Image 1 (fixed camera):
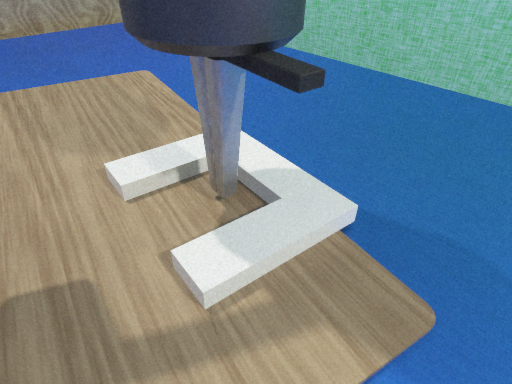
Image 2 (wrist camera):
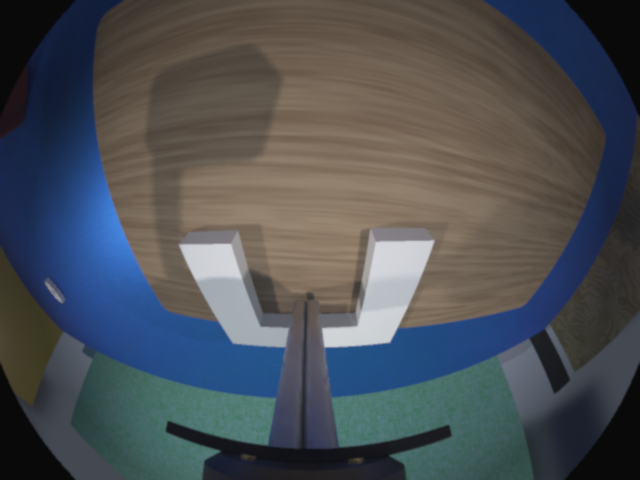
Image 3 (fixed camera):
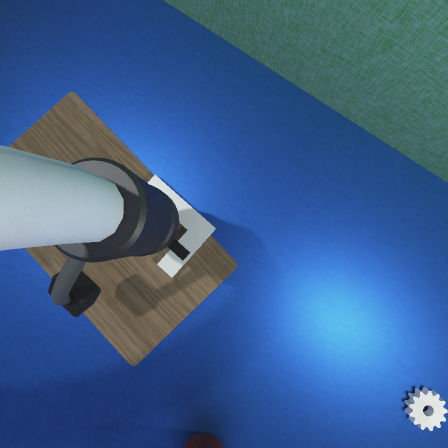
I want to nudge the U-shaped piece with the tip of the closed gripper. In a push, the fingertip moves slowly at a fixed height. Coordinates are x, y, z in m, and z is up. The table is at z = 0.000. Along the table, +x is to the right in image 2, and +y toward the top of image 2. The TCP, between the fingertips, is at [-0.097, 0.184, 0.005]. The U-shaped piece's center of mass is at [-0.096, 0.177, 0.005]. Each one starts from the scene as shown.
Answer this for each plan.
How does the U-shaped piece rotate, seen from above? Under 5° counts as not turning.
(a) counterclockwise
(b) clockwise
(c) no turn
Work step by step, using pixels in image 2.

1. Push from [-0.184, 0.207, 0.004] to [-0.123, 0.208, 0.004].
Center of mass: [307, 311]
Path: [157, 267] to [250, 271]
Looking along the push, its line passes 0.031 m left of the center of mass.
Pushing on the left turns it clockwise.
Answer: b

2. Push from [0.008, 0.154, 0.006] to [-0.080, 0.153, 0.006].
Center of mass: [307, 311]
Path: [450, 318] to [335, 332]
Looking along the push, its line passes 0.023 m left of the center of mass.
Pushing on the left turns it clockwise.
Answer: b

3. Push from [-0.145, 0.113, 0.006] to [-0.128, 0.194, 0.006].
Center of mass: [307, 311]
Path: [252, 353] to [247, 292]
Looking along the push, its line passes 0.034 m left of the center of mass.
Pushing on the left turns it clockwise.
Answer: b

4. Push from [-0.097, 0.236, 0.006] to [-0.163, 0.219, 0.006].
Center of mass: [307, 311]
Path: [300, 222] to [175, 254]
Looking along the push, its line passes 0.057 m right of the center of mass.
Pushing on the right turns it counterclockwise.
Answer: a

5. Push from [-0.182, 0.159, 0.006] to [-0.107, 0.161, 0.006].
Center of mass: [307, 311]
Path: [189, 319] to [291, 326]
Looking along the push, its line passes 0.015 m right of the center of mass.
Pushing on the right turns it counterclockwise.
Answer: a

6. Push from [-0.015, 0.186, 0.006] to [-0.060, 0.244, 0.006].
Center of mass: [307, 311]
Path: [442, 294] to [397, 203]
Looking along the push, its line passes 0.070 m right of the center of mass.
Pushing on the right turns it counterclockwise.
Answer: a
